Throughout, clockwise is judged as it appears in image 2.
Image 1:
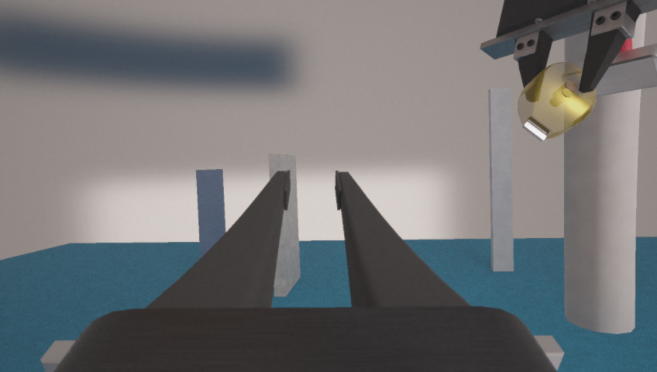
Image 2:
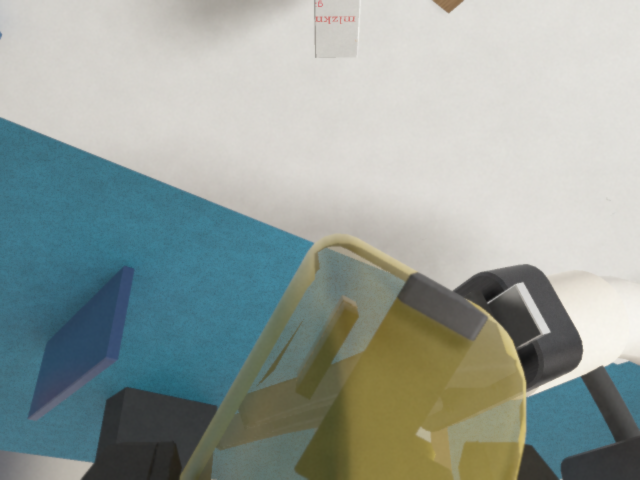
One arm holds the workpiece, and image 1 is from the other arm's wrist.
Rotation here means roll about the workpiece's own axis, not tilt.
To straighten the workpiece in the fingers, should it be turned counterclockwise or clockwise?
Counterclockwise
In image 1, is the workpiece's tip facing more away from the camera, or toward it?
Toward
